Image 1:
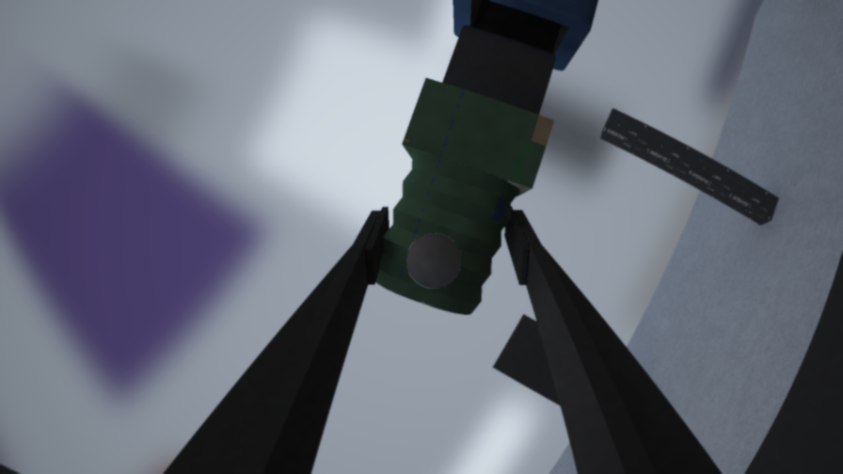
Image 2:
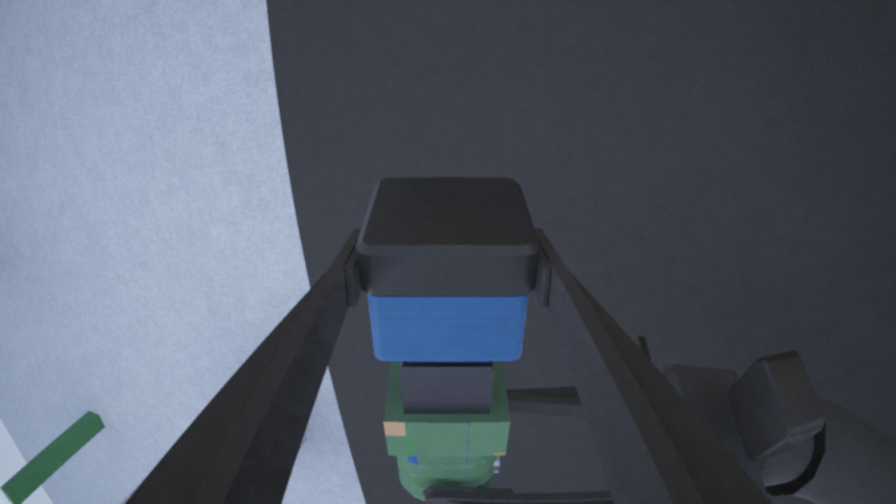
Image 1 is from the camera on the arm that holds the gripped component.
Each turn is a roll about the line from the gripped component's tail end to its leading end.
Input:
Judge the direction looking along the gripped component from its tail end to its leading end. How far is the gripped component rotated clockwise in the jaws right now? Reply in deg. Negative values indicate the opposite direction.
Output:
-1
